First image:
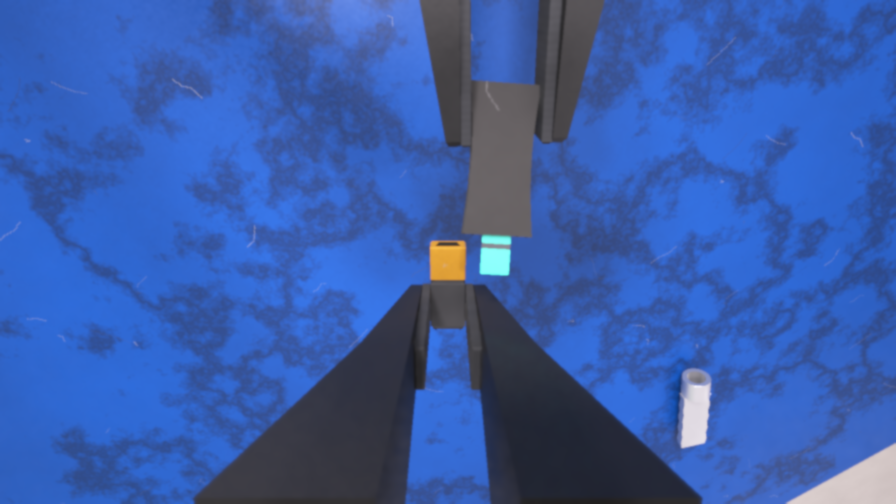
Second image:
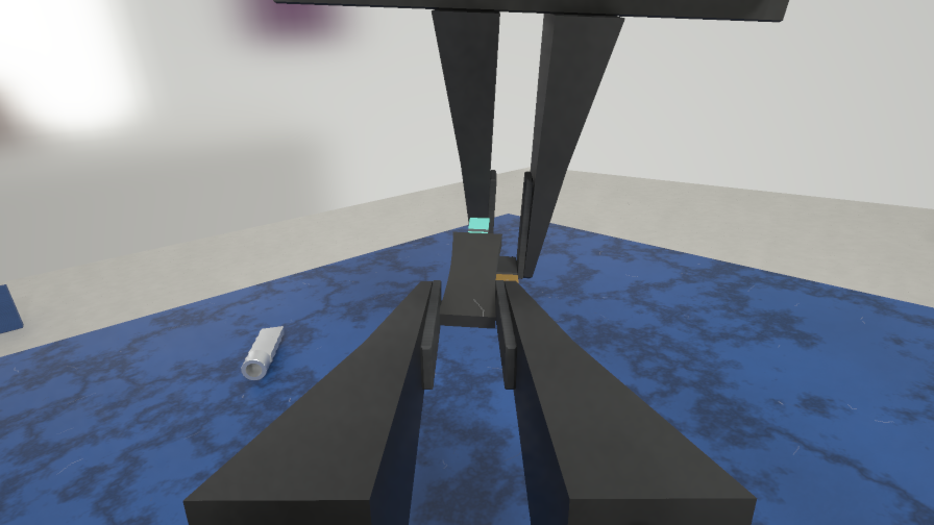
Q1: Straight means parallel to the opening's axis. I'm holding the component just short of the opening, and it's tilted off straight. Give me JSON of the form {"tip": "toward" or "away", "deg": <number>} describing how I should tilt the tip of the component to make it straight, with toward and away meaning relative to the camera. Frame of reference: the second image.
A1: {"tip": "away", "deg": 16.6}

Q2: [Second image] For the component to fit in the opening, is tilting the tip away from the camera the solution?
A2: Yes

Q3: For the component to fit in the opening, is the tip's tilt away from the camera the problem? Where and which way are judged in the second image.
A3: No

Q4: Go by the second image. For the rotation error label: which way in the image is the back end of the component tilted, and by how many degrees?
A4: Left, 4.5°

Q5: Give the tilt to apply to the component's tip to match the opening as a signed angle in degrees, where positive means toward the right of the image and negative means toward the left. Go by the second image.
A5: -4.5°

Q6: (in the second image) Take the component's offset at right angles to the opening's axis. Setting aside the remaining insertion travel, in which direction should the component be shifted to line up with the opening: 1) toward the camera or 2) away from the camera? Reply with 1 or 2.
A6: 2

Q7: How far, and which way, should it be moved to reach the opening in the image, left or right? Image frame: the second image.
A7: 7.2 mm right

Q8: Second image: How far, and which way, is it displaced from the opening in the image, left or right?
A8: 7.2 mm left

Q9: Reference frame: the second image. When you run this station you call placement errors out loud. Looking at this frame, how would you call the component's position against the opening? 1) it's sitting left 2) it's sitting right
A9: 1
